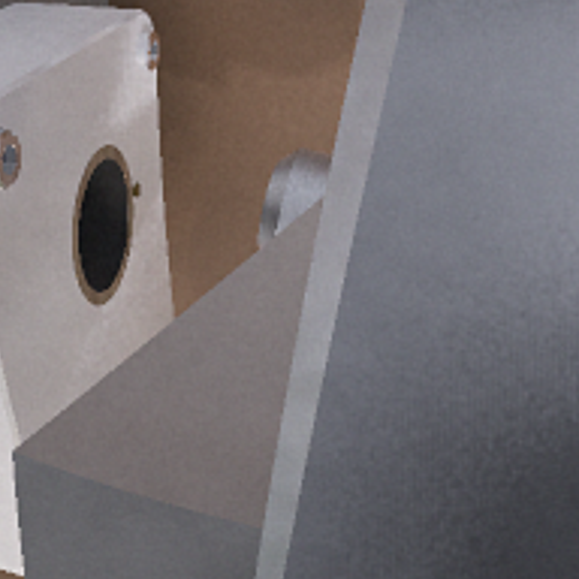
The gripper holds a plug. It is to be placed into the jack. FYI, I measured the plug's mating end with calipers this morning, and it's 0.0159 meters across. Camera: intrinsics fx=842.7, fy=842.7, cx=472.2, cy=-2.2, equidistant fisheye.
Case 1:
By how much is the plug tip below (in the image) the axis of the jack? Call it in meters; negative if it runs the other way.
-0.0048
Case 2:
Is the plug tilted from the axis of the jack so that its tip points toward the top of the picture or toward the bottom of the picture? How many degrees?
9° up
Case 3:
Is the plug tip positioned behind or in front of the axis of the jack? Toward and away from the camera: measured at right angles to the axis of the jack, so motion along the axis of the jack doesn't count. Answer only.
Behind
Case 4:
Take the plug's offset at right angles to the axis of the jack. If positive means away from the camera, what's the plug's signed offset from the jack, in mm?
+7.5 mm
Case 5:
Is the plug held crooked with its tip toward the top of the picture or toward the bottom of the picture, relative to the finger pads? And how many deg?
Hard to tell from this view: probably between 14° up and 19° down. I'd look again from closer, or from another side.
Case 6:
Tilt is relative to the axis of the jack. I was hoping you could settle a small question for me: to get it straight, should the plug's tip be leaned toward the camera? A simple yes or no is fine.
No
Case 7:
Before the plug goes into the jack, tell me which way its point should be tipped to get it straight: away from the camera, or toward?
Away
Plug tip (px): (269, 203)
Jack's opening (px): (105, 225)
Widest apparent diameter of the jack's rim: 134 px
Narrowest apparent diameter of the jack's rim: 50 px
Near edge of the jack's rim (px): (78, 223)
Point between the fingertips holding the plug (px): (416, 229)
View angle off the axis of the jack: 68°
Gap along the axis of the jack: 0.0189 m
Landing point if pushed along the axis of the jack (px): (129, 190)
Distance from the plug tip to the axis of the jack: 0.0089 m
